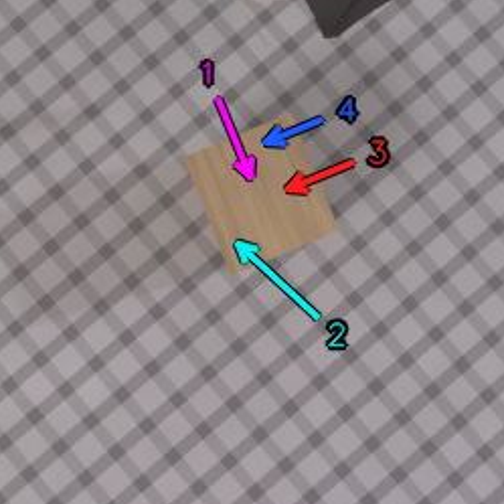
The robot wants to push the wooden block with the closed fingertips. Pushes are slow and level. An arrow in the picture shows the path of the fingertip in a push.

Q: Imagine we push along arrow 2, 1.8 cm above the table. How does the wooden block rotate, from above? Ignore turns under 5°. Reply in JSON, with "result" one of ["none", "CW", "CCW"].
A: {"result": "CW"}
